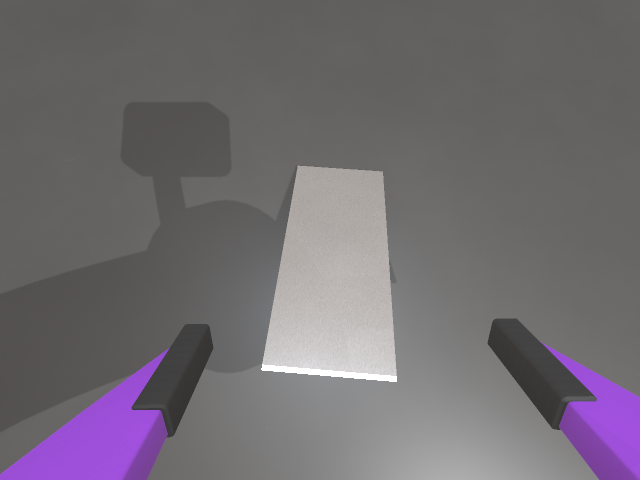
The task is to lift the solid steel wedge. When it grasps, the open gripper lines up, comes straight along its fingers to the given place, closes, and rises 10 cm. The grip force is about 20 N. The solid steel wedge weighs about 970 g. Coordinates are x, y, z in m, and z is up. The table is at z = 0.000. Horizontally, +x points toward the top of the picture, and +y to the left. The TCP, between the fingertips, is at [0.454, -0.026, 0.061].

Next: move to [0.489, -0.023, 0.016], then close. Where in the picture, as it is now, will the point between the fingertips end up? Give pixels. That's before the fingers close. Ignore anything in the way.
[333, 263]

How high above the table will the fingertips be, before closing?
0.016 m

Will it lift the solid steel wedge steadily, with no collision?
Yes.
